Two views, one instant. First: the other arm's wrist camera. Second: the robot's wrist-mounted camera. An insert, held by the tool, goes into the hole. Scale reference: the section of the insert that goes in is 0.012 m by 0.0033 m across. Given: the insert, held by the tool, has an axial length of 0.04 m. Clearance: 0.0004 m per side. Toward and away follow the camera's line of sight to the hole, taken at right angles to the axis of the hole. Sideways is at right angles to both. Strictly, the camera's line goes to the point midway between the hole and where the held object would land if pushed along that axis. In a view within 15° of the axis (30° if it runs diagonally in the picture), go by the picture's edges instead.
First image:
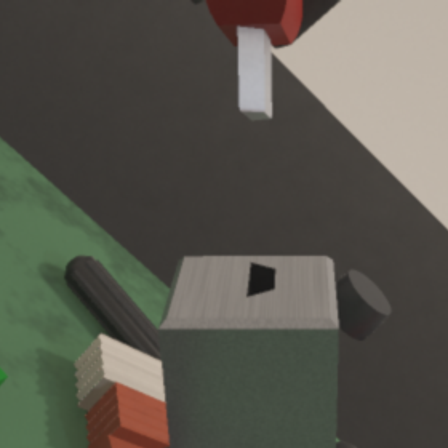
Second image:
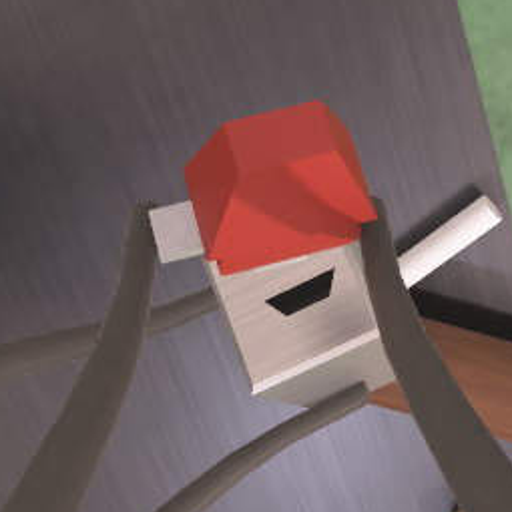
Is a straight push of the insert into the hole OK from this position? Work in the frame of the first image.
Not yet. Swing the insert's tail end 21° closer to the camera, pivoting on its tip. Twist it 5° counterclockwise, as seen from its tail end. Move the insert 4.1 mm closer to the camera. Then push it straight in.
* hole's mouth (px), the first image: [261, 278]
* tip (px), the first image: [257, 115]
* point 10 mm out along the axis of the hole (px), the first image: [260, 216]
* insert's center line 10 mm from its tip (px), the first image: [256, 42]
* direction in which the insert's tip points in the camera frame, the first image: [0.01, 0.98, 0.19]
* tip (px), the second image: [278, 256]
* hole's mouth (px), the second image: [303, 295]
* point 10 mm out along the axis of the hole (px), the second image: [284, 285]
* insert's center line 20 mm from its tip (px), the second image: [279, 204]
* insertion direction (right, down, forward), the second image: [0.31, 0.26, 0.92]
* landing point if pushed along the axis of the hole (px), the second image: [324, 283]
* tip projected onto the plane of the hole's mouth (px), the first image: [261, 268]
